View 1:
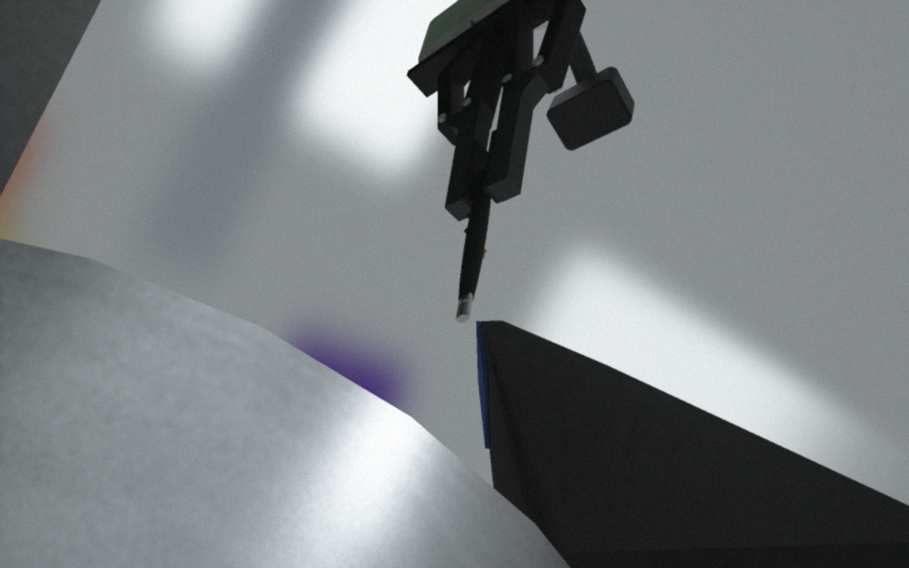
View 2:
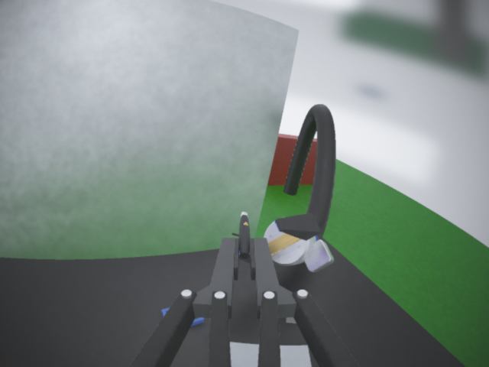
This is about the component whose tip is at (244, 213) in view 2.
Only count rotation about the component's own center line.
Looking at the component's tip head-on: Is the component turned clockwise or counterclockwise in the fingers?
Counterclockwise
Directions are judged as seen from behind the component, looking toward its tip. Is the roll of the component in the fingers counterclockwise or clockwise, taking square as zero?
Clockwise
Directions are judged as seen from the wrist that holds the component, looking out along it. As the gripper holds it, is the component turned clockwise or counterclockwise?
Clockwise
